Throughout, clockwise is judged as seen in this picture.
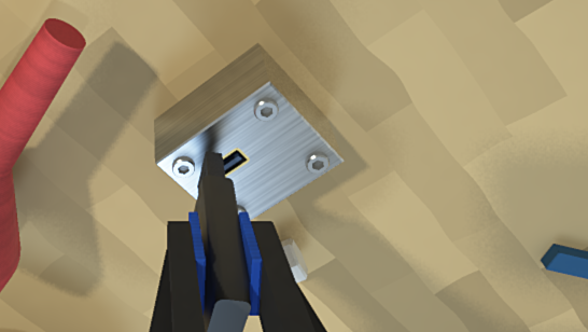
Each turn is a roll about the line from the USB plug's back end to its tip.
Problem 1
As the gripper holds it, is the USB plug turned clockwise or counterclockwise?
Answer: clockwise
